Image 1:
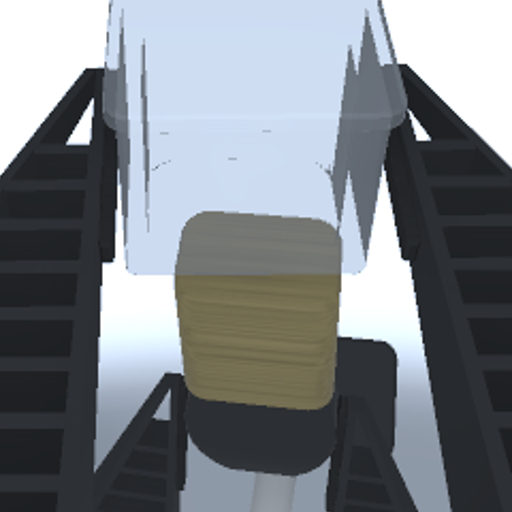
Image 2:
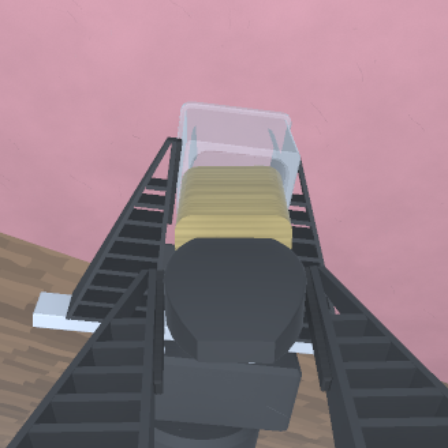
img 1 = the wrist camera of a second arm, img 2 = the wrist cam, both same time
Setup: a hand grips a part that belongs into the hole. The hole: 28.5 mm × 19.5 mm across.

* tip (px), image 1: (258, 255)
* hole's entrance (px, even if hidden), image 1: (241, 209)
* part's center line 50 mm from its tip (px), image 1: (261, 409)
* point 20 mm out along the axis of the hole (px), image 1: (237, 289)
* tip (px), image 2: (231, 195)
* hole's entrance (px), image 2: (237, 186)
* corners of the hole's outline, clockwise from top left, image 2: (195, 151), (289, 162), (276, 219), (186, 209)
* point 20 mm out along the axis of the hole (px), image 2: (242, 216)
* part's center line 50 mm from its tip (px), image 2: (234, 290)
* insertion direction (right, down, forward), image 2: [0.00, -0.54, 0.84]
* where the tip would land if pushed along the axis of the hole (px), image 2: (227, 171)
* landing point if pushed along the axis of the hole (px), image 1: (262, 187)

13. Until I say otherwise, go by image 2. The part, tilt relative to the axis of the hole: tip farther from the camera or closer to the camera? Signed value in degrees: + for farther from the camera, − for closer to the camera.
2

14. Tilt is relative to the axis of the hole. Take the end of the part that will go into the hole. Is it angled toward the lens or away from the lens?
Away from the lens

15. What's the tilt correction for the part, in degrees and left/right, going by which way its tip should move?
3° left

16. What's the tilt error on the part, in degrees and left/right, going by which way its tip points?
3° right

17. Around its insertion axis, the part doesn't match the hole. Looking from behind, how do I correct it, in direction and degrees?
Clockwise by 9°

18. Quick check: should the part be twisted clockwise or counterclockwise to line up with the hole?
clockwise

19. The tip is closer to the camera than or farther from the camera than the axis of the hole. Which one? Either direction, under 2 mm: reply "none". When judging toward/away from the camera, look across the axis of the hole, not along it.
closer

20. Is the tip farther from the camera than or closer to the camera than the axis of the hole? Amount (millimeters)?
closer, 5 mm

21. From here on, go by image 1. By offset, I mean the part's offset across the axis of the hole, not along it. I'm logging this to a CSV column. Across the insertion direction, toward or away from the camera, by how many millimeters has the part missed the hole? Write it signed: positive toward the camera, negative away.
-5

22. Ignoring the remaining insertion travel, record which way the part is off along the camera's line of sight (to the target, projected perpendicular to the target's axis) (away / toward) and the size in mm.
Away, 5 mm
